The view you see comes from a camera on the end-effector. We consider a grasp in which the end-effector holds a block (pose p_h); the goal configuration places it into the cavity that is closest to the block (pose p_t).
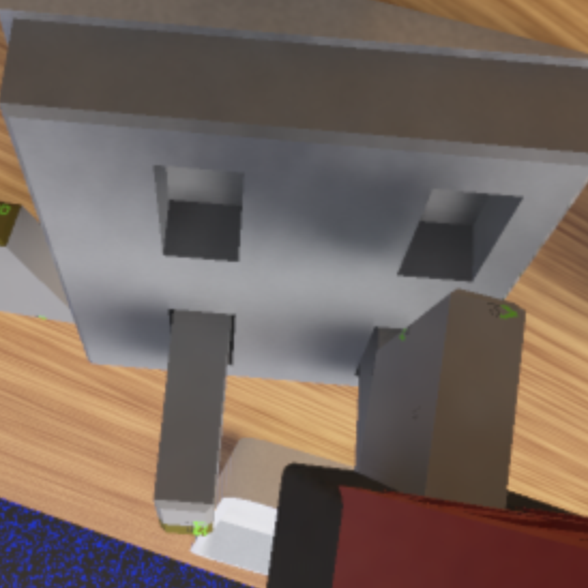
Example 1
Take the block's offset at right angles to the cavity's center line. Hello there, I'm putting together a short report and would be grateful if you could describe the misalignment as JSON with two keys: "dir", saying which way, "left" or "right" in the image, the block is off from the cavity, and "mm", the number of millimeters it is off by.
{"dir": "left", "mm": 0.7}
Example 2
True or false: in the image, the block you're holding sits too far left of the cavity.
True
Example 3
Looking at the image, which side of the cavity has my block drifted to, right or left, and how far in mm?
Left, 0.7 mm
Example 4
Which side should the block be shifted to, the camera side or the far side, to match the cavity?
The far side, 1.7 mm.
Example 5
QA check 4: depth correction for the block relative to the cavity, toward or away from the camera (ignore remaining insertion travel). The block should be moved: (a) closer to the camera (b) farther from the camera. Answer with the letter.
b
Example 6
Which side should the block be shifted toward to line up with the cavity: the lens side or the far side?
the far side
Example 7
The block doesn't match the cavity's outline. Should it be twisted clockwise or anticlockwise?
anticlockwise
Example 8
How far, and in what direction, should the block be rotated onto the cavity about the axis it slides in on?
11 degrees counterclockwise
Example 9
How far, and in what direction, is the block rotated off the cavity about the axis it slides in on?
11 degrees clockwise
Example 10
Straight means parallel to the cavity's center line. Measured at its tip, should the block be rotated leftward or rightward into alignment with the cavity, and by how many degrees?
Leftward, 6°
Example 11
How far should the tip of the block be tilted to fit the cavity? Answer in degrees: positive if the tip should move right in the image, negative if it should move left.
-6°
